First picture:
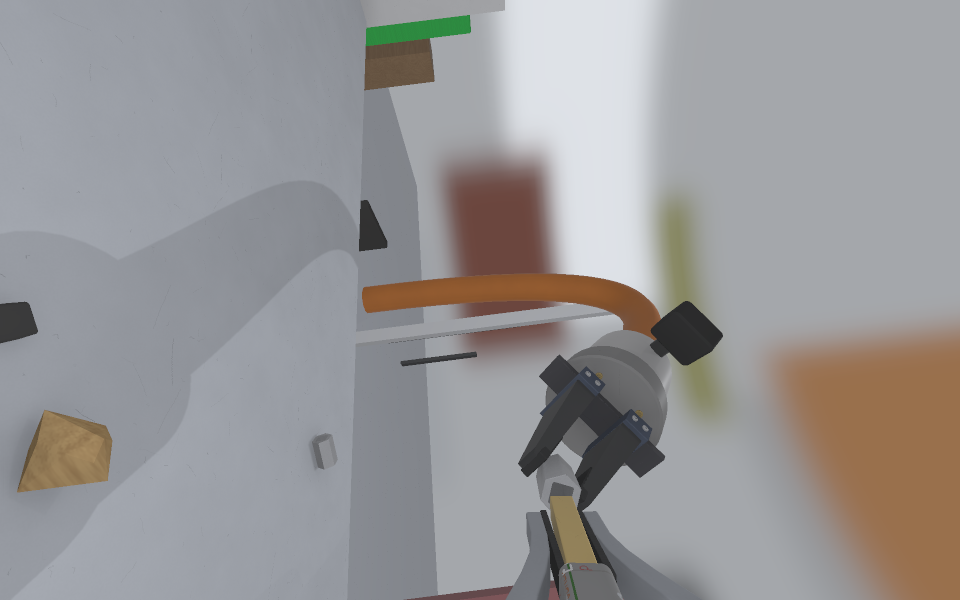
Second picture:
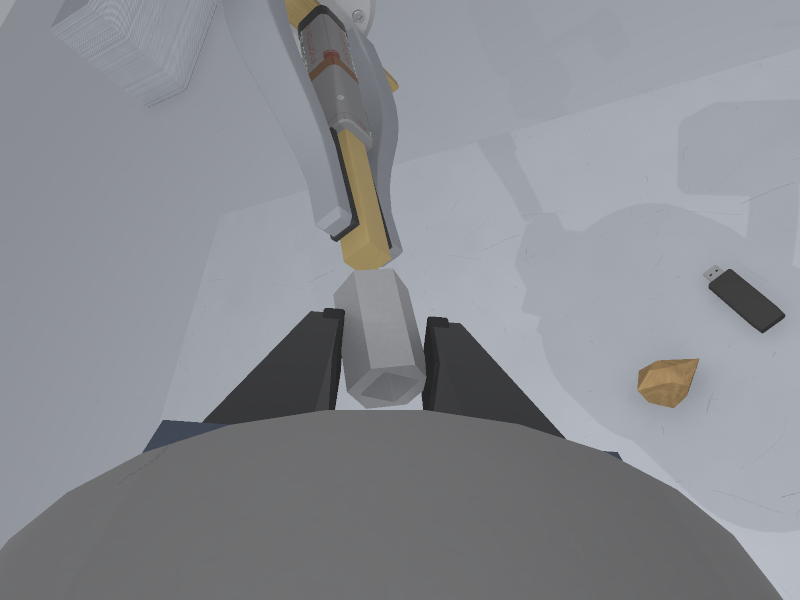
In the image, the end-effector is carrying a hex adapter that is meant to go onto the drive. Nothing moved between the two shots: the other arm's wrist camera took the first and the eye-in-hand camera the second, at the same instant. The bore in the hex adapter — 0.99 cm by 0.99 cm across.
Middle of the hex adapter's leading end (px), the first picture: (560, 495)
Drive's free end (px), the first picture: (561, 507)
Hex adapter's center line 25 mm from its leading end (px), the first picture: (554, 474)
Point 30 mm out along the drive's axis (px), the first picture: (553, 479)
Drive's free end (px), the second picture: (367, 260)
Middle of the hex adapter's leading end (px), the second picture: (370, 291)
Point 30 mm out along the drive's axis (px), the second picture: (386, 351)
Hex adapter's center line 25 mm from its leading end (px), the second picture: (387, 373)
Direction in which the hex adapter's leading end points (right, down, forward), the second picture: [-0.18, -0.76, 0.63]
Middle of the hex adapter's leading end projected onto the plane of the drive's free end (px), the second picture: (364, 257)
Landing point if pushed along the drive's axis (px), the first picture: (564, 507)
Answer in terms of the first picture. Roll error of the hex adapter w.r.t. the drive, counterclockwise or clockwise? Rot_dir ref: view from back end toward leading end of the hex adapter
Counterclockwise
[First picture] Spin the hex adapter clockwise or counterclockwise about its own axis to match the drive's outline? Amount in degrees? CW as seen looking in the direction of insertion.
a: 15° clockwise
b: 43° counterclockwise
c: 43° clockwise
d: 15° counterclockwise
a
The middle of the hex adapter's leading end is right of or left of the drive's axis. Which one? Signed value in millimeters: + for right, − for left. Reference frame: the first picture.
1.3
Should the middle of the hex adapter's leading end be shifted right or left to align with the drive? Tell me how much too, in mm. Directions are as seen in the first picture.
Left, 1.3 mm
